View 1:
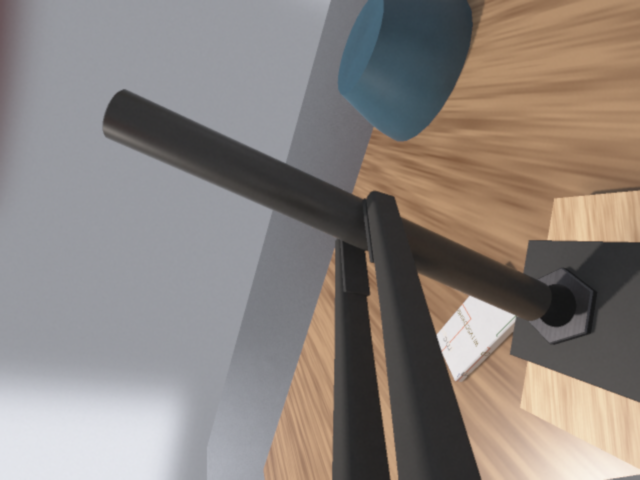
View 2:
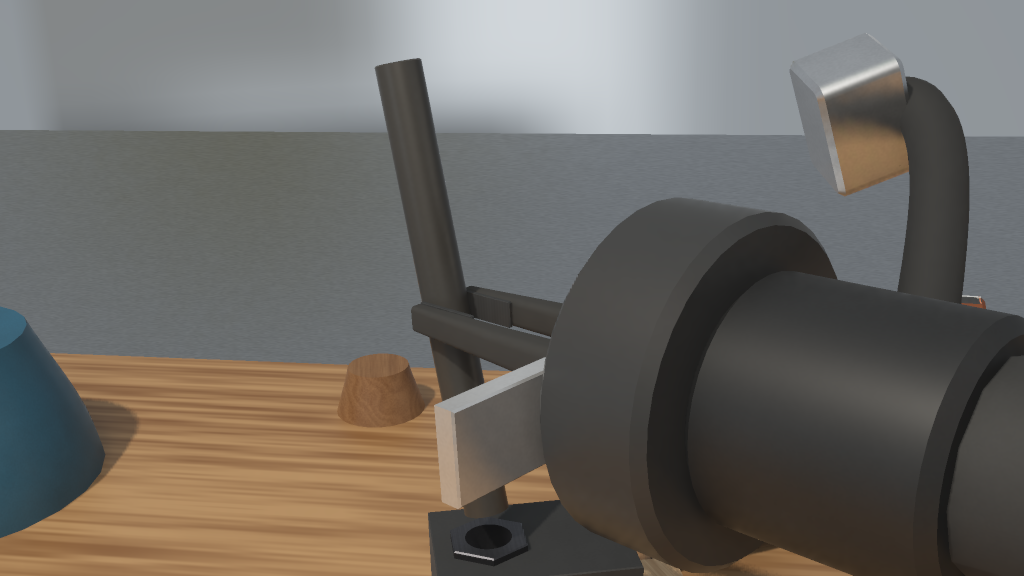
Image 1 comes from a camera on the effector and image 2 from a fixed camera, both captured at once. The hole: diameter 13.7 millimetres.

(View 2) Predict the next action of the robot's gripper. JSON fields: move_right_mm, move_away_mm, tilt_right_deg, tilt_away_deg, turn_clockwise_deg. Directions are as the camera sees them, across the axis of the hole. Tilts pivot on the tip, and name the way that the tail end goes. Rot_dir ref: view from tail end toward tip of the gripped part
{"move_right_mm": 0.2, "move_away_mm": 0.0, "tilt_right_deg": 9, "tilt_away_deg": -10, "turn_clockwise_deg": 0}
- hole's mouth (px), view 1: (555, 305)
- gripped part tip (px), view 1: (533, 300)
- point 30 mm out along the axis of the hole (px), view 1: (481, 290)
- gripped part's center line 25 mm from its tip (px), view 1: (466, 270)
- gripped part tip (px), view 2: (486, 509)
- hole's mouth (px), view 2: (488, 536)
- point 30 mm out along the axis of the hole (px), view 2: (484, 443)
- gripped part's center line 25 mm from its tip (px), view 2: (470, 426)
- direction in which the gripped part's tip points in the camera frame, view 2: [0.18, 0.97, 0.16]
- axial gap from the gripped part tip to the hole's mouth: 9.0 mm
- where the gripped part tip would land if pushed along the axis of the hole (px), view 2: (487, 536)
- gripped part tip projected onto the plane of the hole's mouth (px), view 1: (554, 305)
